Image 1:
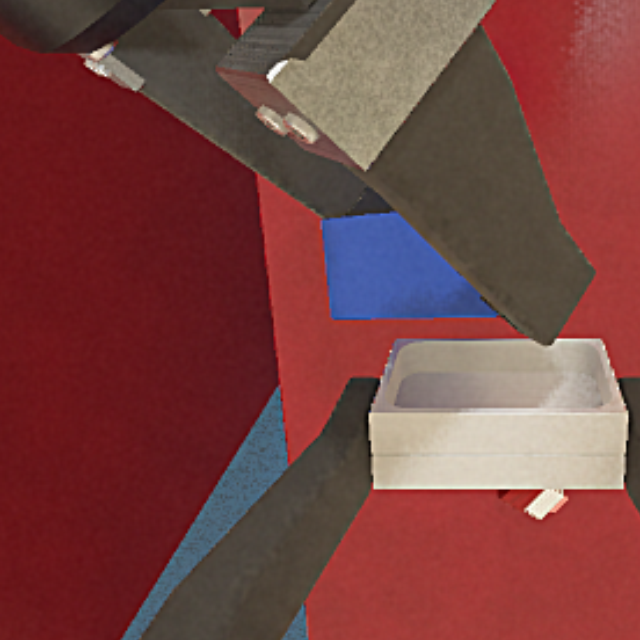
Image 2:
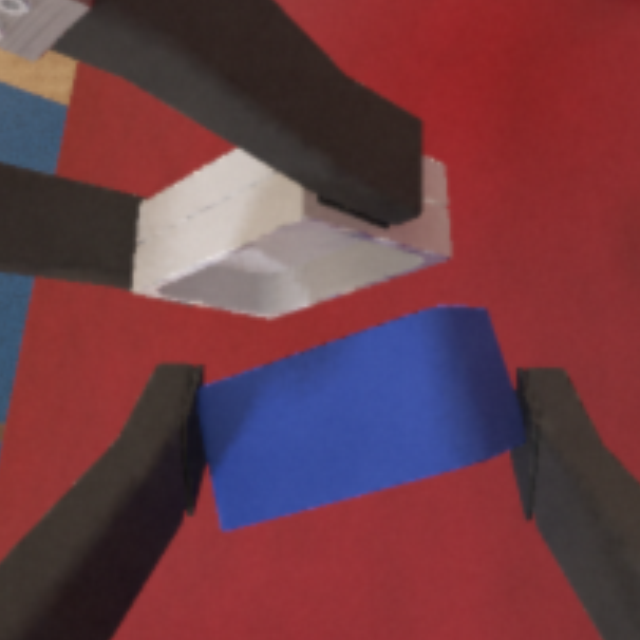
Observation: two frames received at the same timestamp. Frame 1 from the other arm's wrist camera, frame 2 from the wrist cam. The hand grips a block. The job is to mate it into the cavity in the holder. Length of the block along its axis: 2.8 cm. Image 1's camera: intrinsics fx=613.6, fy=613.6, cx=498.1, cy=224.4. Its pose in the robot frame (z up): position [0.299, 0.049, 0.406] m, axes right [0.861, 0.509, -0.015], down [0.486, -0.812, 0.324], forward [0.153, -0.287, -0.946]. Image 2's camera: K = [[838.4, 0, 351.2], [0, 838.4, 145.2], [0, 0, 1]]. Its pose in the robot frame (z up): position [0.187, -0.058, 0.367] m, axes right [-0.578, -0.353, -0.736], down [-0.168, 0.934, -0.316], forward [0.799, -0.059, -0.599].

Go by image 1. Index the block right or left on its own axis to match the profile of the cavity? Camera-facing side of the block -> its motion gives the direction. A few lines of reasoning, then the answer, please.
Across its leading end, its midline runs from (358, 308) to (545, 303)
Matched to the cavity, that would run from (343, 315) to (549, 296)
So it's rolled about 20° left
Answer: right
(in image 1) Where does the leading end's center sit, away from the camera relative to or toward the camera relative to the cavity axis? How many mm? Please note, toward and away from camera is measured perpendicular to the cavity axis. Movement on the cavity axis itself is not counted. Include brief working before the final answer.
Image 1: leading end at (446, 305), cavity at (498, 371)
Image 2: leading end at (342, 349), cavity at (284, 277)
Let g be the gap along the axis, d the offset away from image 1's camera, and s the offset to the right in image 1
s ≈ -14.8 mm
In image 1 it looks 18.3 mm out along the axis: 0.87 g + 0.5 d + 0.02 s = 18.3
In image 2 it looks 12.5 mm across the axis (right is positive): 0.82 d - 0.57 s = 12.5
Solving: g = 18.5 mm, d = 5.0 mm
Answer: away, 5.0 mm
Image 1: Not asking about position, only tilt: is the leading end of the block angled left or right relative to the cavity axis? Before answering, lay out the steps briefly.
Leading end at (446, 305)
10 mm back along its center line: (442, 271)
If it were straight, that would be at (445, 273)
The difference has a component of 2.8 px left
At about 3.53 px/mm, that's 2.8 / 3.53 = 0.8 mm
Its rear end leans asin(0.8 / 10) = 5° that way, so its leading end points right
Answer: right
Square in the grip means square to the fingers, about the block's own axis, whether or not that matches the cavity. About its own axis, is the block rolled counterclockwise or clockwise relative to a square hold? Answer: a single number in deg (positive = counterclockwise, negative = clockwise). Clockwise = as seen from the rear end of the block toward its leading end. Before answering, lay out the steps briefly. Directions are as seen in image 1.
Across its leading end, its midline runs from (358, 308) to (545, 303)
Square in the fingers, that would run from (390, 299) to (518, 313)
So it's rolled about 27° counterclockwise
Answer: +27
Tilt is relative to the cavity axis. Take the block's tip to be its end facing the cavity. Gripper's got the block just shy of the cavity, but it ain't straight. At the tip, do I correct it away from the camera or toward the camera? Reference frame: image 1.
Away
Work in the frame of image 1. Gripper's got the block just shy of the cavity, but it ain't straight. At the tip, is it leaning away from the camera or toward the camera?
Toward
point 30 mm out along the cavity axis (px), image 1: (498, 274)
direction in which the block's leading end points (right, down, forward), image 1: [0.09, 1.00, 0.04]
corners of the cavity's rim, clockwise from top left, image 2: (146, 292), (305, 223), (435, 260), (269, 315)
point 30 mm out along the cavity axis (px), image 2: (282, 411)
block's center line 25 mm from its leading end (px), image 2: (374, 470)
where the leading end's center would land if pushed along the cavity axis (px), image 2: (340, 265)
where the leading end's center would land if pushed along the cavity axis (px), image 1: (447, 363)
